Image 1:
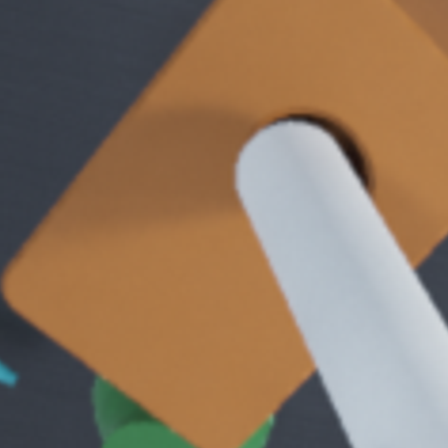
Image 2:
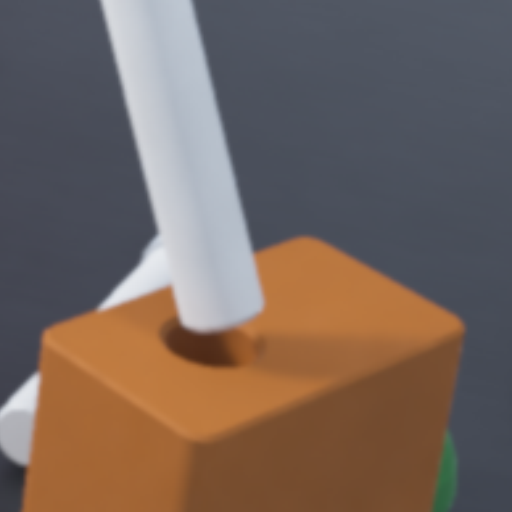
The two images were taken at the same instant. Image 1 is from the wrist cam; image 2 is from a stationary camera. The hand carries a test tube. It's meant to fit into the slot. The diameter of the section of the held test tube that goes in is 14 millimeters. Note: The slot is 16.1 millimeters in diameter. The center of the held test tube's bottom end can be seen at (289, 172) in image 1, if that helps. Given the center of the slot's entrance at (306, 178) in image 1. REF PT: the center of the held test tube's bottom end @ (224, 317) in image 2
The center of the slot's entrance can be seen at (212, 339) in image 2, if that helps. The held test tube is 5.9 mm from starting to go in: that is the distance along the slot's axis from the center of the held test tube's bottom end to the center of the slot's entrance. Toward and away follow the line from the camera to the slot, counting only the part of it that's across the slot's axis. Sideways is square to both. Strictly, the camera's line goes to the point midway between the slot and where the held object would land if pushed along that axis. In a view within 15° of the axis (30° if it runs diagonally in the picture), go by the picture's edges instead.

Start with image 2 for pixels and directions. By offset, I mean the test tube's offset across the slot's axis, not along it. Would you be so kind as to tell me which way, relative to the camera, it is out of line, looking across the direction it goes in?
Toward the camera
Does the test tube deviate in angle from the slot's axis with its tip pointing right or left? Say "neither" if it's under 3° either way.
right
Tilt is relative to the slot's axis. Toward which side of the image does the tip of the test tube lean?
Right
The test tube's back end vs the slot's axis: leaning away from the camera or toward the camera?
away
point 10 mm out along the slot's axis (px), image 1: (295, 201)
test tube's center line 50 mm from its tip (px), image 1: (403, 390)
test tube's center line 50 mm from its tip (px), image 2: (154, 31)
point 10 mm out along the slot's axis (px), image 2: (220, 287)
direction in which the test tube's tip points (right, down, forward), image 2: [0.24, 0.96, 0.14]
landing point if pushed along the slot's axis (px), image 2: (219, 347)
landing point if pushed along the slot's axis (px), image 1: (296, 159)
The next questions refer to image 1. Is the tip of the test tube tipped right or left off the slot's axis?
left
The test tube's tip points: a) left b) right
a
